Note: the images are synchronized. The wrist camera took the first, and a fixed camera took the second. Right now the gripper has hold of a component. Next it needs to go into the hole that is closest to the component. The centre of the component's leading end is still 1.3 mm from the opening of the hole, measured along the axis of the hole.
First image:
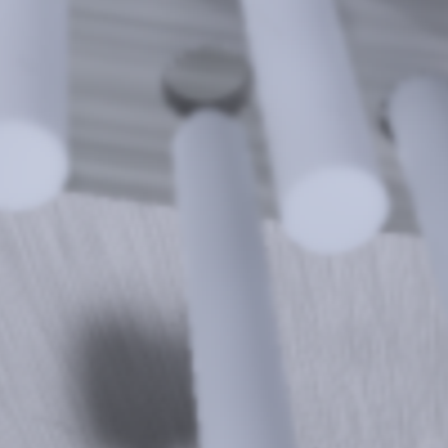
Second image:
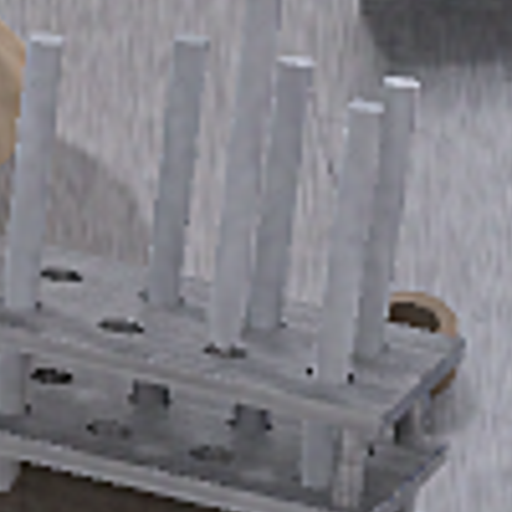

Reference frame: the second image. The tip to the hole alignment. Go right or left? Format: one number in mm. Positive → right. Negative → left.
0
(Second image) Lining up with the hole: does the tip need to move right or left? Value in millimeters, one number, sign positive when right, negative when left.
0
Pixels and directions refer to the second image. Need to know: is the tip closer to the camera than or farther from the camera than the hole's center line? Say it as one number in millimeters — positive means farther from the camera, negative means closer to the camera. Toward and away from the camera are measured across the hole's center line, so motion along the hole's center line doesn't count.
-3
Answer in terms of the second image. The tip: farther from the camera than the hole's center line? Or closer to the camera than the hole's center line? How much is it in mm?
closer, 3 mm
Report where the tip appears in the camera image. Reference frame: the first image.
[207, 122]
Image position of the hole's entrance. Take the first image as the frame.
[209, 86]
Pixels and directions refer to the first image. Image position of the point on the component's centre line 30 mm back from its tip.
[238, 364]
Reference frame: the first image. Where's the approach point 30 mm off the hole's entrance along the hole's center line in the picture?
[241, 321]
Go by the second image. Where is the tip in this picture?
[222, 347]
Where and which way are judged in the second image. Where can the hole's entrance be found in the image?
[225, 350]
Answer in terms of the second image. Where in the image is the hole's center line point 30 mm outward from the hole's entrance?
[248, 162]
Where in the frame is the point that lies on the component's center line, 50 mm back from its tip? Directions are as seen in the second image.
[261, 28]
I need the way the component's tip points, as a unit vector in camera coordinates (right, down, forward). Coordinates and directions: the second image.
[-0.12, 0.92, 0.38]
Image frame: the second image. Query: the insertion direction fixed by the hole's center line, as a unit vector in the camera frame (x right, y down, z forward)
[-0.12, 0.92, 0.38]
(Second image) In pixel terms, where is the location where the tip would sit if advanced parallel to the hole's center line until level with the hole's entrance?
[221, 355]
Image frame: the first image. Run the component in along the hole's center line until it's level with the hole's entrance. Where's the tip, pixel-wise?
[206, 114]
